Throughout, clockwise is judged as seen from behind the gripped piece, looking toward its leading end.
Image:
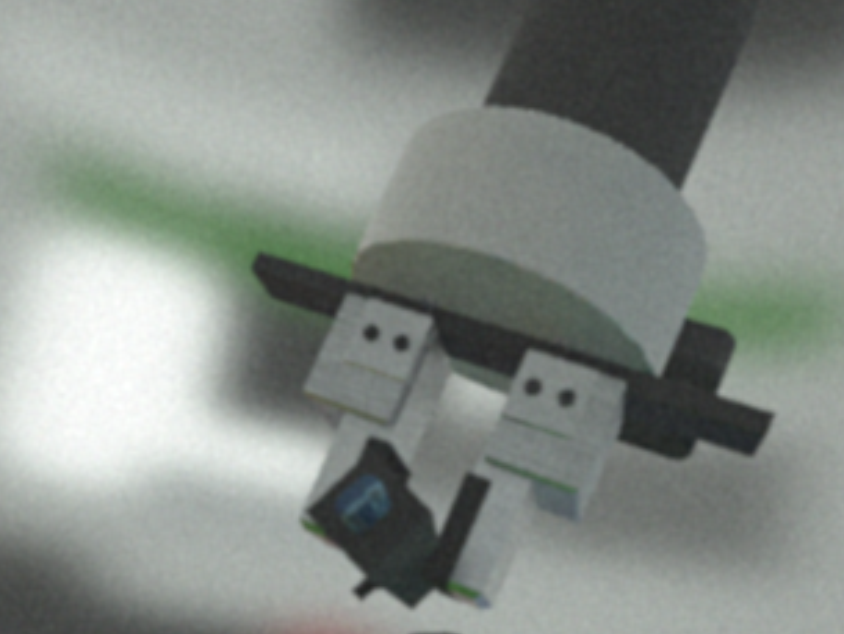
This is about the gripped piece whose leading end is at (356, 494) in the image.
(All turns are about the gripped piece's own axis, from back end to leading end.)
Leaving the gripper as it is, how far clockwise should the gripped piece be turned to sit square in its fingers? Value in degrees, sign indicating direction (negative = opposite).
+23
